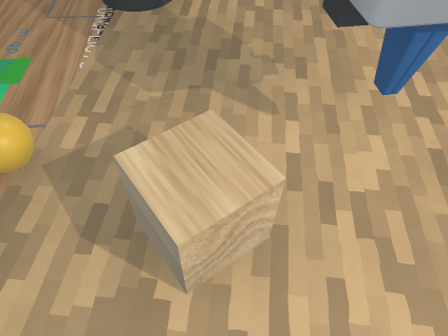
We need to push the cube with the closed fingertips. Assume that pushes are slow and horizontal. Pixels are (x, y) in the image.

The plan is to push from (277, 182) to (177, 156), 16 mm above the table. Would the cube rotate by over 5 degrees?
Yes.
